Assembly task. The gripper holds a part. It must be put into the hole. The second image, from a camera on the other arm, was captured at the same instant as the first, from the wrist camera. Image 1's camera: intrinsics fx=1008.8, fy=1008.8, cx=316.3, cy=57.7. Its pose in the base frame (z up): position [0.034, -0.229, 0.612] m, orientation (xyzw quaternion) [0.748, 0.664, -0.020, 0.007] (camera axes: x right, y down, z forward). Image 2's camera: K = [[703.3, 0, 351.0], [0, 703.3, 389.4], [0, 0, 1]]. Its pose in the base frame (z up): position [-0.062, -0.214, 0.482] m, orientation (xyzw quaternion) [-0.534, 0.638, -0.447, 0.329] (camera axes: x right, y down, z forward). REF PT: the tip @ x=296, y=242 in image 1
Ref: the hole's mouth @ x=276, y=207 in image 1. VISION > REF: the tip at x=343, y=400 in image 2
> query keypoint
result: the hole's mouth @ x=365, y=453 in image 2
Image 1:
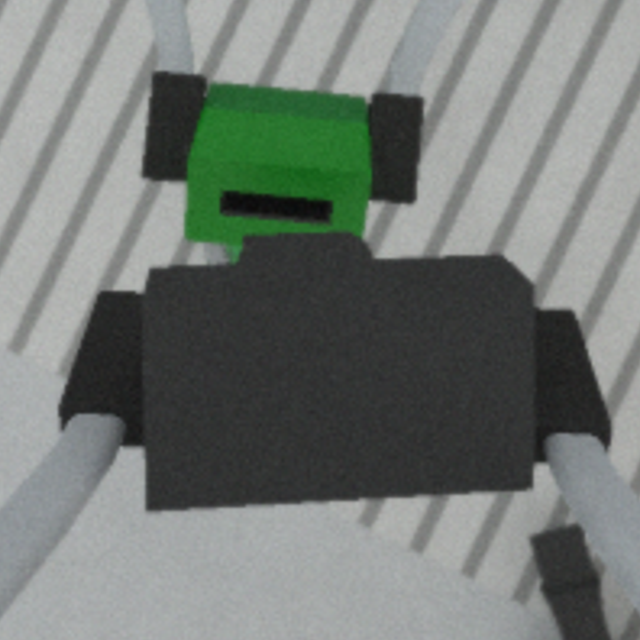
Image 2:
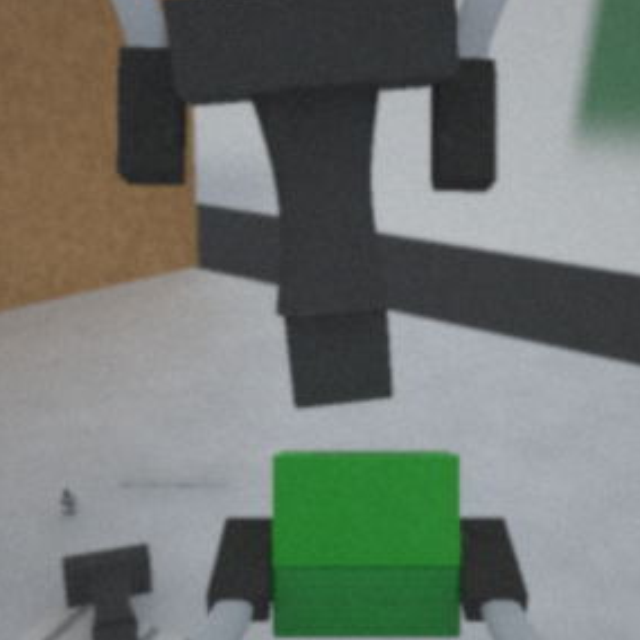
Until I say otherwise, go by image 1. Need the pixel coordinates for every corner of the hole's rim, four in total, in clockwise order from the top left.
x=224, y=193, x=329, y=203, x=327, y=222, x=223, y=212
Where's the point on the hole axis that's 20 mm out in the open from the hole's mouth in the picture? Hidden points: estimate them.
x=269, y=270
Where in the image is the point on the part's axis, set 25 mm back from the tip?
x=308, y=281
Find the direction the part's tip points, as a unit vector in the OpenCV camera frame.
[-0.09, -0.07, 0.99]
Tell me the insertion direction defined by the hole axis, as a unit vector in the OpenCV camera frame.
[0.02, -0.41, 0.91]
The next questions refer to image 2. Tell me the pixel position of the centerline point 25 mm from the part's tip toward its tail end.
x=331, y=276
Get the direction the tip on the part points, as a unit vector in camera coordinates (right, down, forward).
[0.08, 0.94, 0.32]
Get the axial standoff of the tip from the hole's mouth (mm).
10.5
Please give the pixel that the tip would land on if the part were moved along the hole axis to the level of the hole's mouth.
x=343, y=453
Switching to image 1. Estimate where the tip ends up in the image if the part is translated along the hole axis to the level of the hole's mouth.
x=299, y=211
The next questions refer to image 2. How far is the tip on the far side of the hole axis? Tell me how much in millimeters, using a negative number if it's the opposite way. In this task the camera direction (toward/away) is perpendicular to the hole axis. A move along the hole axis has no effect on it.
0.3
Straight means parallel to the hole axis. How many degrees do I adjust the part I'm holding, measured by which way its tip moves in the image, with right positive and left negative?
-5°
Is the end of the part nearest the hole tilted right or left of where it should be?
right
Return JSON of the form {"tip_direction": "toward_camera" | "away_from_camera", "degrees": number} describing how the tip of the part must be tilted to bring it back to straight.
{"tip_direction": "toward_camera", "degrees": 21}
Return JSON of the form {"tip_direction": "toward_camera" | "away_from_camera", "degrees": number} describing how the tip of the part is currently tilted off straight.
{"tip_direction": "away_from_camera", "degrees": 21}
